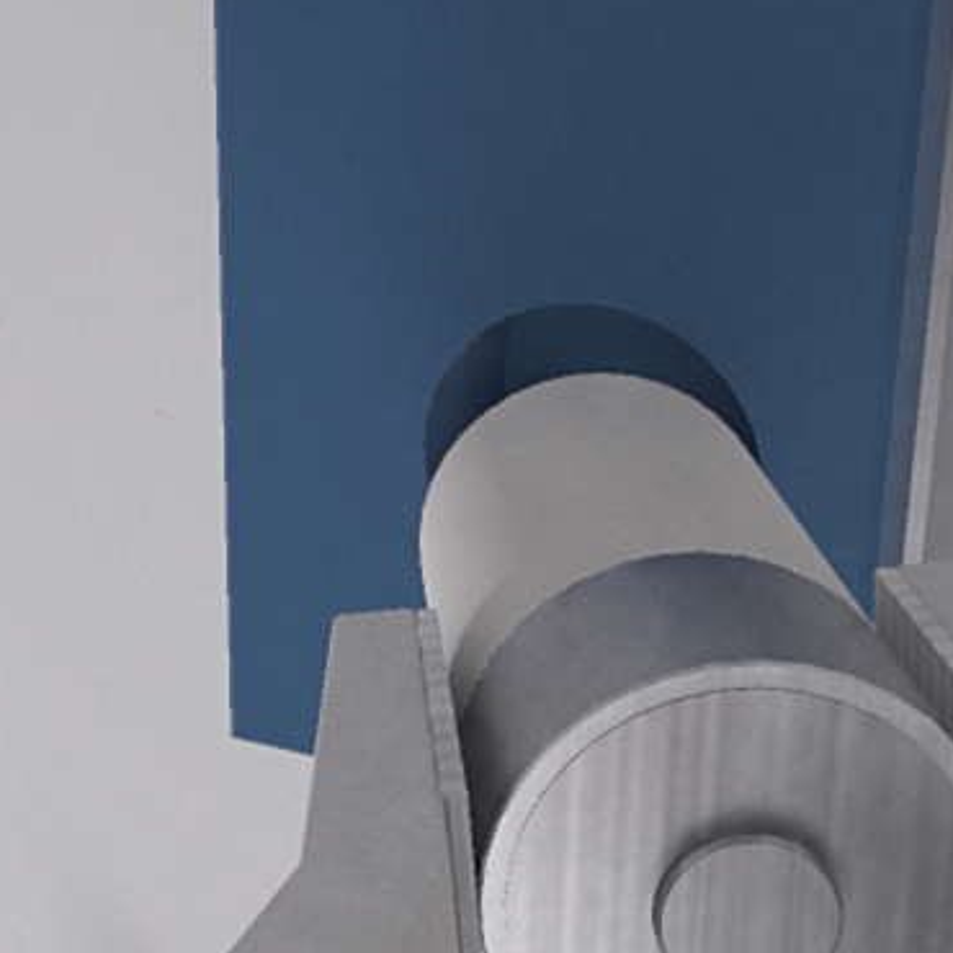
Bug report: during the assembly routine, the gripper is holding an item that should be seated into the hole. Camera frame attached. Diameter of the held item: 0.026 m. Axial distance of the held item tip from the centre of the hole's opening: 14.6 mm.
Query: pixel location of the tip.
(593, 538)
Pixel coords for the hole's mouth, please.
(586, 468)
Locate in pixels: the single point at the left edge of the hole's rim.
(424, 441)
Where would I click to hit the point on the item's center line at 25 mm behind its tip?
(652, 684)
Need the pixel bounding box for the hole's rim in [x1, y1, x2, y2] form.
[425, 303, 761, 626]
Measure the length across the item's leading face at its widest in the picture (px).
349
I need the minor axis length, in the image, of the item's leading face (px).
321
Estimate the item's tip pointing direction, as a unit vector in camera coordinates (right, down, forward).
[0.04, -0.26, 0.97]
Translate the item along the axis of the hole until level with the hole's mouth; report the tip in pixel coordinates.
(640, 470)
